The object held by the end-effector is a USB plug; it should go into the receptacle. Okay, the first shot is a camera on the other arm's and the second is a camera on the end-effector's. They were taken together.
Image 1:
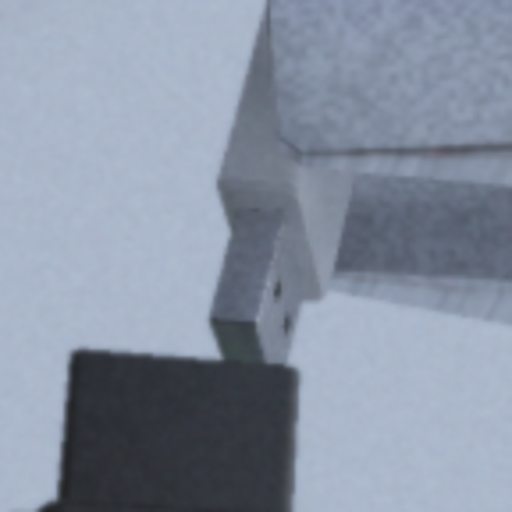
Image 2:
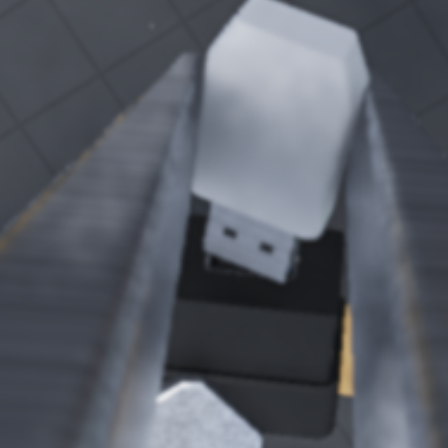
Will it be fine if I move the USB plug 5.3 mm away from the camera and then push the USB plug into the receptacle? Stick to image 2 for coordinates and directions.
No. Tilt the USB plug's tail end 5 degrees left and 10 degrees away from the camera, pivoting on its tip. Turn it 15 degrees counterclockwise, as seen from its tail end. Then make that move, and push it straight in.
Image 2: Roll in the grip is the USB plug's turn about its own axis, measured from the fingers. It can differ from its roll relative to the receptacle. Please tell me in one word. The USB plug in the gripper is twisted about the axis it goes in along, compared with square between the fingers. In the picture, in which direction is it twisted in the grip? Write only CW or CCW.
CW
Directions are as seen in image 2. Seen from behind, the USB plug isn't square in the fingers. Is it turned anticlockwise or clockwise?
clockwise
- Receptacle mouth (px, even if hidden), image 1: (179, 416)
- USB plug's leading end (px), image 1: (244, 360)
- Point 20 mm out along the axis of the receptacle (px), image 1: (194, 210)
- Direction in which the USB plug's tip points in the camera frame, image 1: [-0.21, 0.90, -0.38]
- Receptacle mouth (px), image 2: (251, 262)
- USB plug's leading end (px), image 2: (249, 255)
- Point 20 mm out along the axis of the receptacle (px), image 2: (259, 149)
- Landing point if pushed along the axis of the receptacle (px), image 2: (247, 287)
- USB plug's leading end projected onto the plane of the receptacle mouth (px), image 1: (240, 421)
